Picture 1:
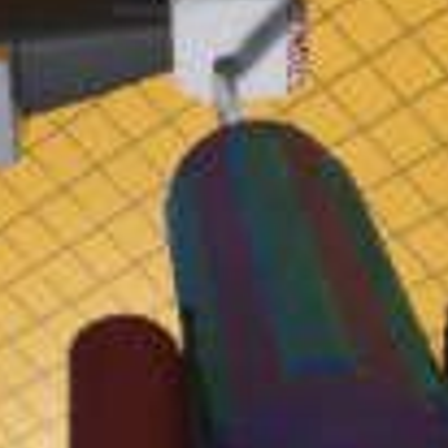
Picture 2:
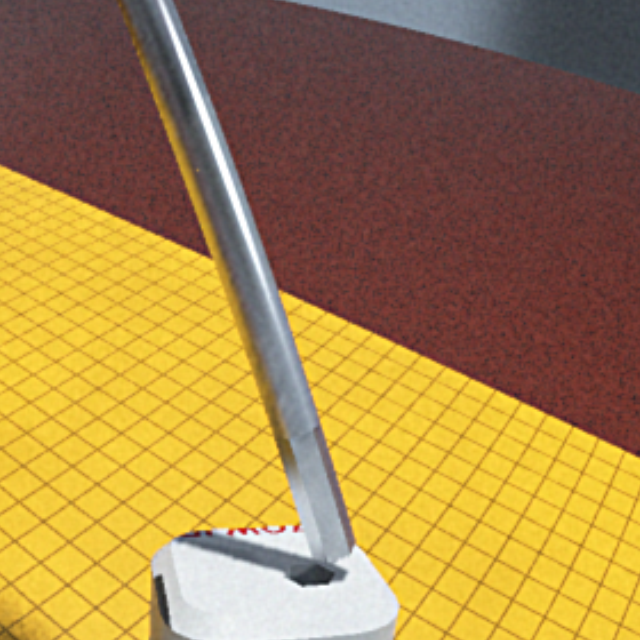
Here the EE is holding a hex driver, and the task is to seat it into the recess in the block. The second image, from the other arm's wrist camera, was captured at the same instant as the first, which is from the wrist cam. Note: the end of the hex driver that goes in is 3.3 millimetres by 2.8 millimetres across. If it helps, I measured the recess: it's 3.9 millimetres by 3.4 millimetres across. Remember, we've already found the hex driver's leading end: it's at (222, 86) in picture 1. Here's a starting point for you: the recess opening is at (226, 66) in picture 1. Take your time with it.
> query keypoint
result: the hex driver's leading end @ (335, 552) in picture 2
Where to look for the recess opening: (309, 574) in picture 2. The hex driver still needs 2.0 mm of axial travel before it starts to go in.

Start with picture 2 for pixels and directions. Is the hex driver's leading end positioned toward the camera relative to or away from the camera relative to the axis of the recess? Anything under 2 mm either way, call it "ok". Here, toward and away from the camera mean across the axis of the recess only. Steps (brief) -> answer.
Picture 2: leading end at (335, 552), recess at (309, 574)
Picture 1: leading end at (222, 86), recess at (226, 66)
Let g be the gap along the axis, d the offset away from picture 2's camera, and s the offset to the right in picture 2
s ≈ 1.6 mm
In picture 2 it looks 1.7 mm out along the axis: 0.89 g + 0.47 d - 0.01 s = 1.7
In picture 1 it looks -0.7 mm across the axis (right is positive): 0.92 d - 0.39 s = -0.7
Solving: g = 2.0 mm, d = -0.1 mm
Final answer: ok
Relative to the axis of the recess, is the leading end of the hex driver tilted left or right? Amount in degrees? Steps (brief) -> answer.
Leading end at (335, 552)
30 mm back along its center line: (196, 135)
If it were straight, that would be at (357, 109)
The difference has a component of 158.0 px left
At about 15.79 px/mm, that's 158.0 / 15.79 = 10.0 mm
Its rear end leans asin(10.0 / 30) = 19° that way, so its leading end points right
Final answer: right, 19 degrees
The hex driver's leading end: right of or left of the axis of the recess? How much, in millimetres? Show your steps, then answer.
Leading end at (335, 552), recess at (309, 574)
Gap along the axis ≈ 2.0 mm
Pushed straight in, it lands at (332, 577)
Its miss has a component of 22.7 px right
Scale that way ≈ 13.99 px/mm
Offset = 22.7 / 13.99 = 1.6 mm
Final answer: right, 1.6 mm
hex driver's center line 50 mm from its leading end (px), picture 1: (259, 215)
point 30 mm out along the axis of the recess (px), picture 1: (244, 220)
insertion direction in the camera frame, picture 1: [-0.01, -0.58, 0.82]
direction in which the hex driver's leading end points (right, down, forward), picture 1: [0.00, -0.26, 0.97]
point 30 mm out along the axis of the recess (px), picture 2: (332, 140)
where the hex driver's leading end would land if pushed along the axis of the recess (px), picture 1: (221, 77)
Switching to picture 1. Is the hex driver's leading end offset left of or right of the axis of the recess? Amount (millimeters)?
left, 0.7 mm
